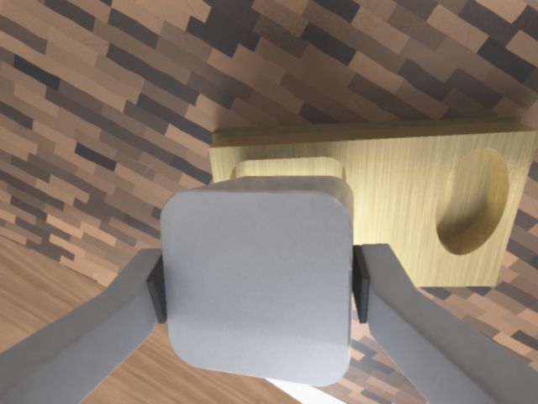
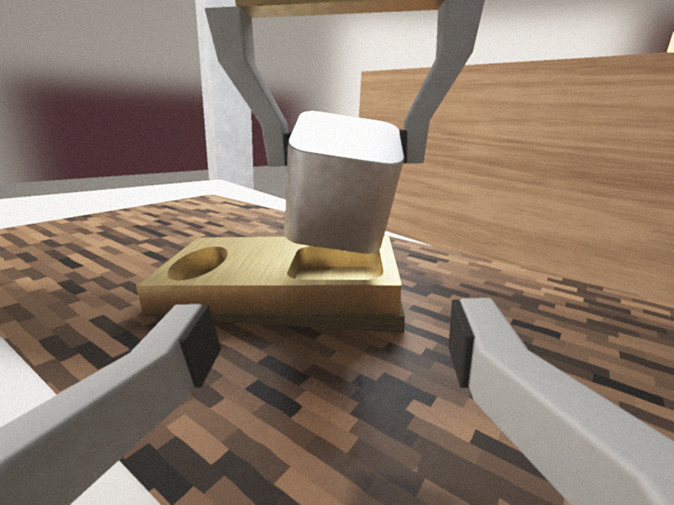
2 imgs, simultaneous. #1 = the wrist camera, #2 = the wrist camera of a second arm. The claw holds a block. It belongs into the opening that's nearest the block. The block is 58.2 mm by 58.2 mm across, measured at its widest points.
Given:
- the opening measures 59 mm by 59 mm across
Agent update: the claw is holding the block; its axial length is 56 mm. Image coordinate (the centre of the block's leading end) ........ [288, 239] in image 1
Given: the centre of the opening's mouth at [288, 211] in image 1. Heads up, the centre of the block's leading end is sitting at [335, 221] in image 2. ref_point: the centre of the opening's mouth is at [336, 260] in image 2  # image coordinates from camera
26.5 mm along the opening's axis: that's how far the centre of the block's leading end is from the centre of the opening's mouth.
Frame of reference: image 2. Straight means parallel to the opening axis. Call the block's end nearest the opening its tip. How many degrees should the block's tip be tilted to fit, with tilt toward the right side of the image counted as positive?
9°
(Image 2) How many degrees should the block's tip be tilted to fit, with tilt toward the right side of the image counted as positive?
9°
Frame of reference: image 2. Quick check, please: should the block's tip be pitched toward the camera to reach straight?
Yes
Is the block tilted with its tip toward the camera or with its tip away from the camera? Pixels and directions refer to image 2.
It's tilted 19° with its tip away from the camera.
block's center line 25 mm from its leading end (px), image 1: [275, 255]
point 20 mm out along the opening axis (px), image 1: [288, 231]
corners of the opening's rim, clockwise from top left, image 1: [226, 161], [347, 155], [343, 256], [240, 258]
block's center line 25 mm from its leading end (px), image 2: [340, 186]
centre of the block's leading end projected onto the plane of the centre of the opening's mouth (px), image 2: [336, 260]
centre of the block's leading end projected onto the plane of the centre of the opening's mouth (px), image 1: [289, 211]
